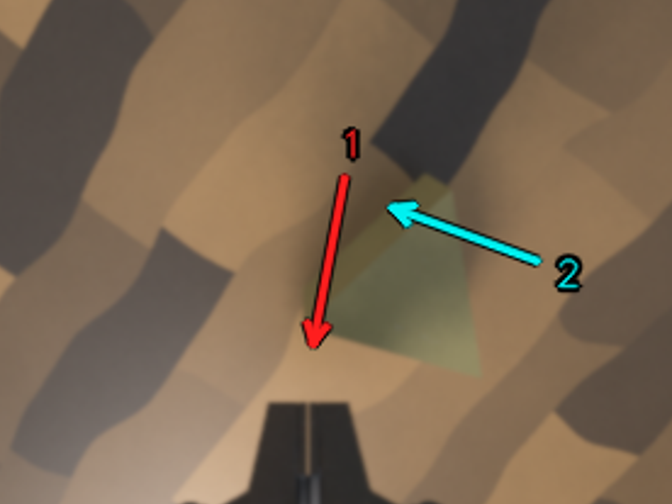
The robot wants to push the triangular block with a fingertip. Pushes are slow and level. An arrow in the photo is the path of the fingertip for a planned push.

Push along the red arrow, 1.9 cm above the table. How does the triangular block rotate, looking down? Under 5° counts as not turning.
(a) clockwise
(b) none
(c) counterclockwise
c
